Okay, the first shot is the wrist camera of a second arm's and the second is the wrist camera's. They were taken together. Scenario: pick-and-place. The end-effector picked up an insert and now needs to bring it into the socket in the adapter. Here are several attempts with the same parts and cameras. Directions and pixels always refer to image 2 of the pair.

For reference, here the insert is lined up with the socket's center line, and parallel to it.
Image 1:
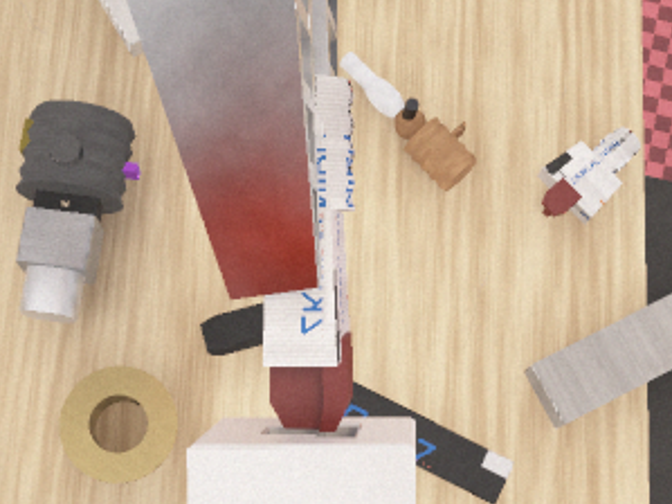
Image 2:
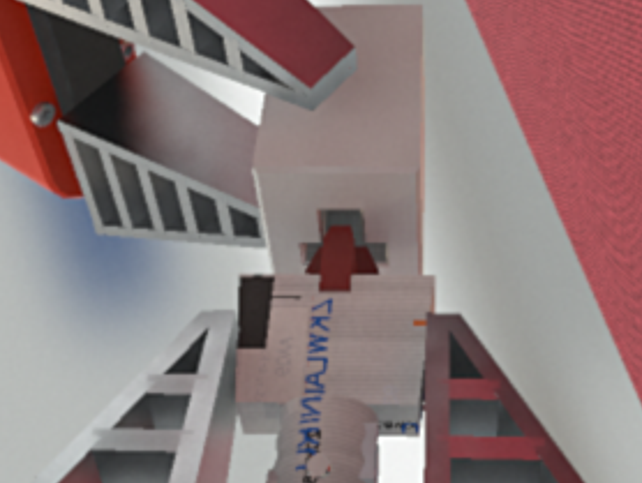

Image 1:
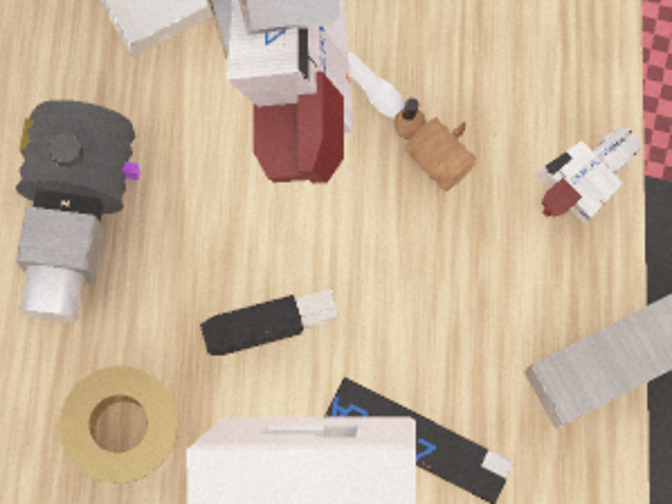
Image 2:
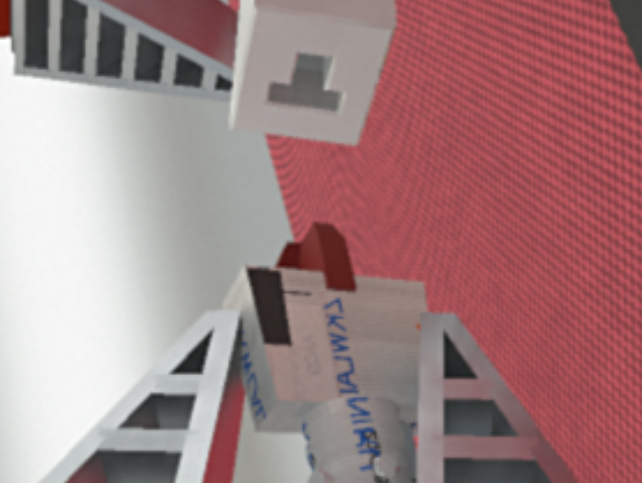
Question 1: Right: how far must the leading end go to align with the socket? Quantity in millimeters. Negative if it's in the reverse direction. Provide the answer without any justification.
-1

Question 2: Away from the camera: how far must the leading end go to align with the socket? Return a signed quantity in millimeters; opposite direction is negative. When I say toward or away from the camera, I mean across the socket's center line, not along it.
2

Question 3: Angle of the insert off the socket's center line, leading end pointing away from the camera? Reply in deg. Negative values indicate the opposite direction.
-1

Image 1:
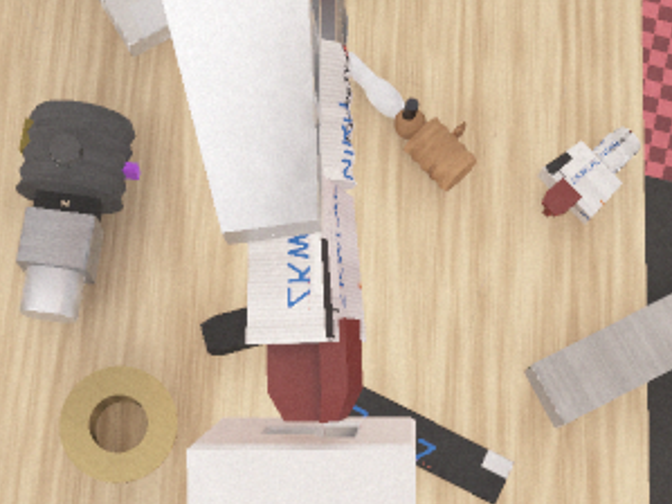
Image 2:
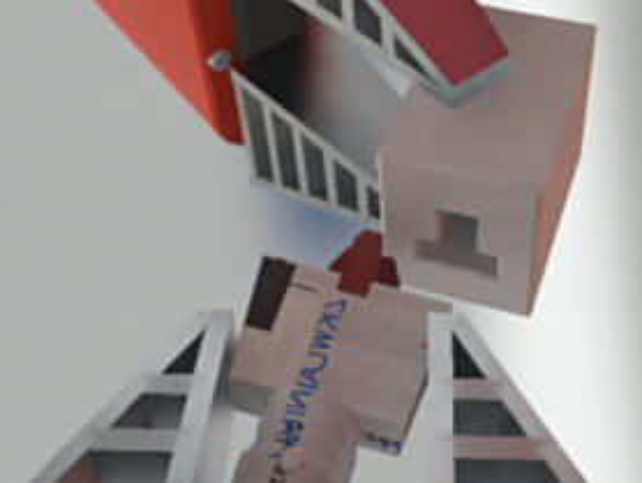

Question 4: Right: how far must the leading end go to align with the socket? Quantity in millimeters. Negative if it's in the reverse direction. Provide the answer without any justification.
12

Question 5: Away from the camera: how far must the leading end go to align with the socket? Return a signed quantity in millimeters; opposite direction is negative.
-5

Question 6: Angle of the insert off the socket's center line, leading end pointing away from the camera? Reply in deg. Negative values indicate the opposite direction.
3
